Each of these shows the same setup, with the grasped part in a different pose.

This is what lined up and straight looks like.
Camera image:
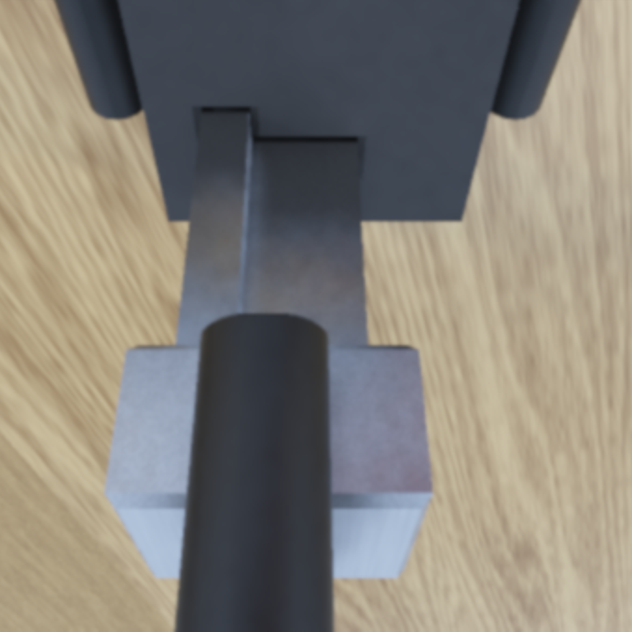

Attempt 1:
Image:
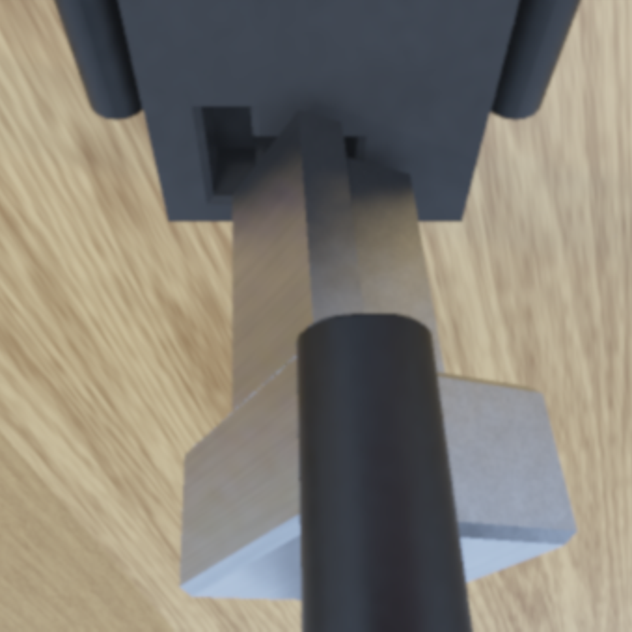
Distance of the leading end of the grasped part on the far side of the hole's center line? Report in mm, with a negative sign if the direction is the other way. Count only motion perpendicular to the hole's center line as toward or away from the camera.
0.0
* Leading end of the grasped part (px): [331, 173]
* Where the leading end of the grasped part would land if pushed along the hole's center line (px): [330, 159]

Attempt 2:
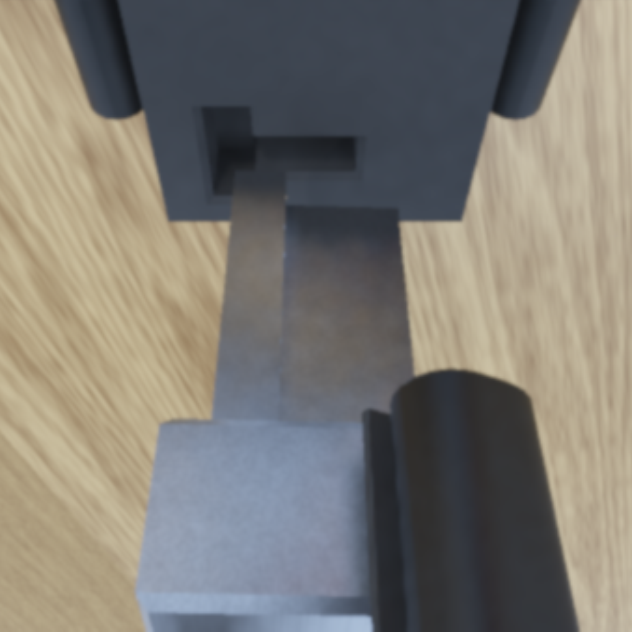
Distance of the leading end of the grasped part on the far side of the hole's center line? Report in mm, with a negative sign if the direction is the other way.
-0.2
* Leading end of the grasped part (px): [316, 226]
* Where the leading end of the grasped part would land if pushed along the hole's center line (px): [315, 158]

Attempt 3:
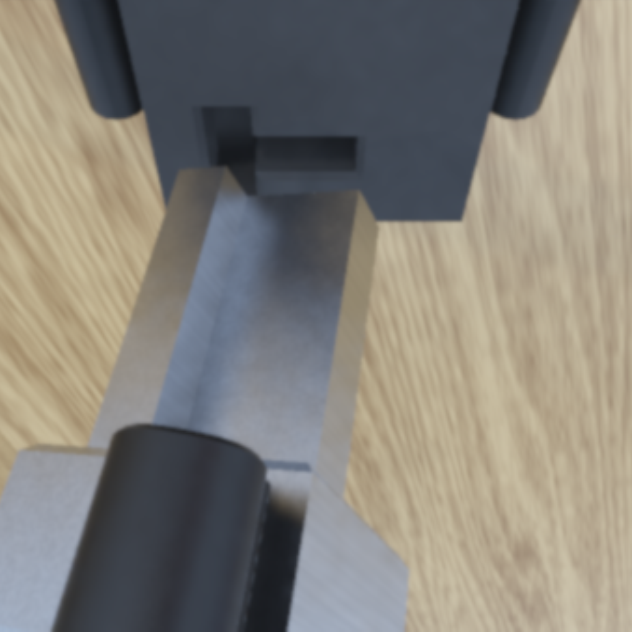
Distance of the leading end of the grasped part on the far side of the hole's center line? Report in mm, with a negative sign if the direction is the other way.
-6.5
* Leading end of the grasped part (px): [289, 213]
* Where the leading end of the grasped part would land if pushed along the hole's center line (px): [290, 130]

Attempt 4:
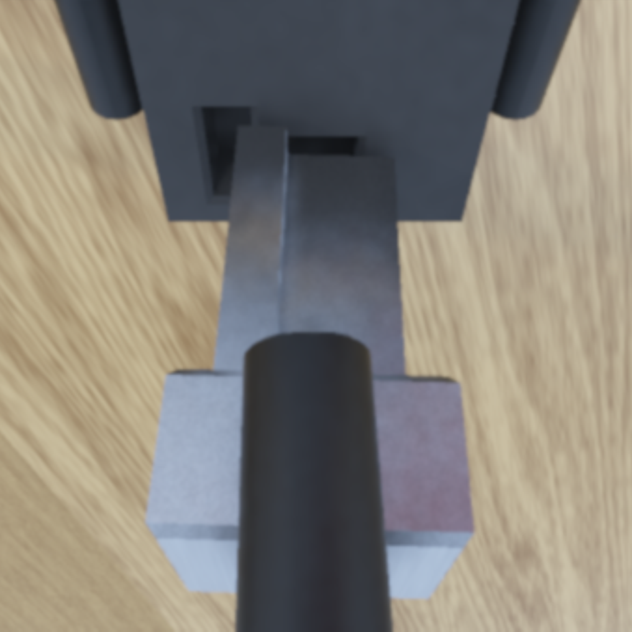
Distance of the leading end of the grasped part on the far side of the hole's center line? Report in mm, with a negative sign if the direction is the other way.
0.3
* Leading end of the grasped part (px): [317, 172]
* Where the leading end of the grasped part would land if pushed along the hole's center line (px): [317, 160]

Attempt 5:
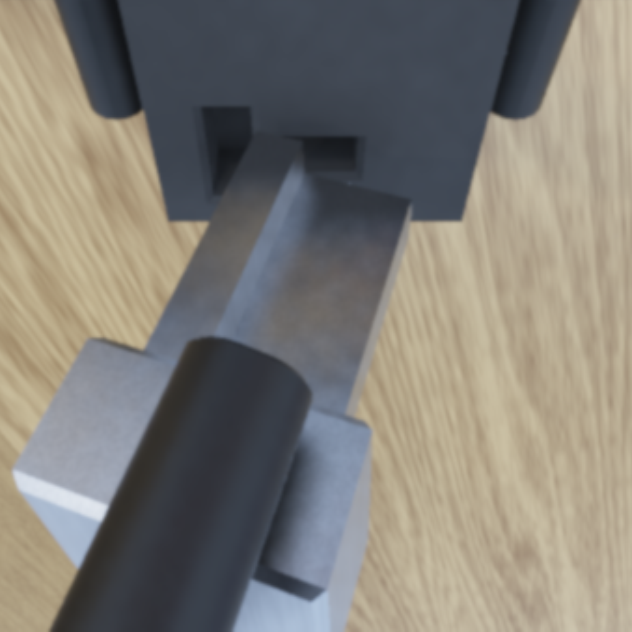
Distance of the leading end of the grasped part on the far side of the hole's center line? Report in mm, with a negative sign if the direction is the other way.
-0.5
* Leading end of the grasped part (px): [334, 199]
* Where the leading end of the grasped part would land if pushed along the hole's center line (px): [333, 157]

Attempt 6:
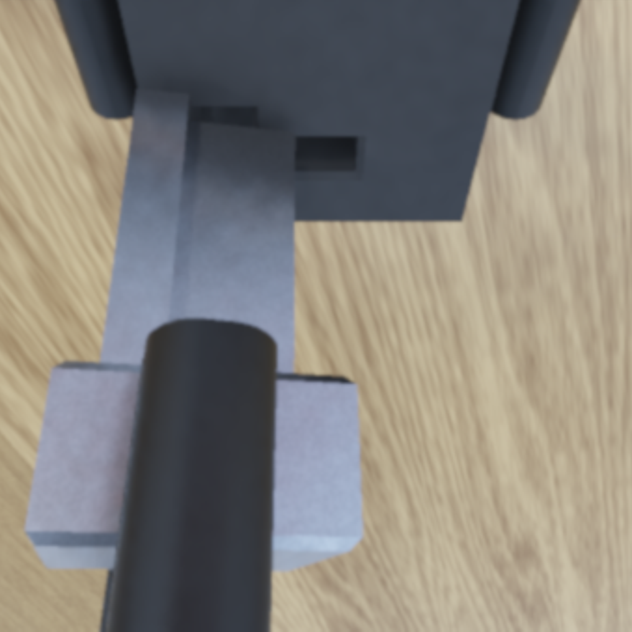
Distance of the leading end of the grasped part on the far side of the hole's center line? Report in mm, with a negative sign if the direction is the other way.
-6.0
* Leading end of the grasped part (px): [212, 139]
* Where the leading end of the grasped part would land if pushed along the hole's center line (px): [213, 128]

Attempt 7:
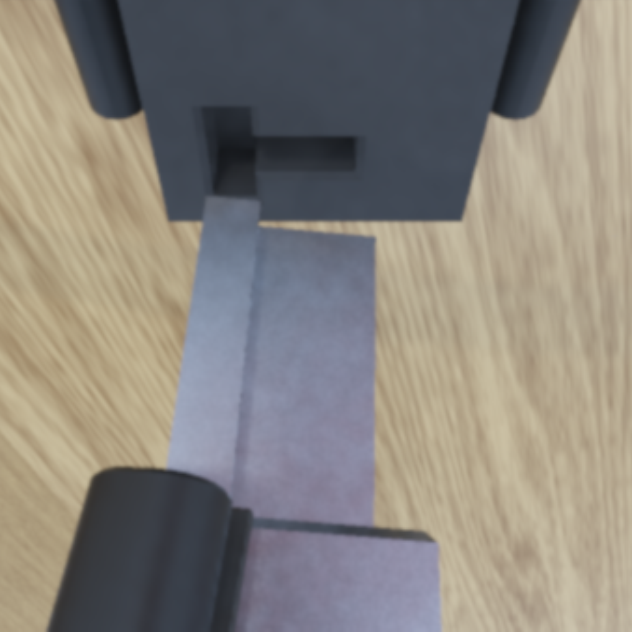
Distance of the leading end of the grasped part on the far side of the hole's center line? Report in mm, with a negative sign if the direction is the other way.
-2.2
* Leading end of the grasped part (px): [289, 243]
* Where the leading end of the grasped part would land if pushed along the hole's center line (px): [290, 149]
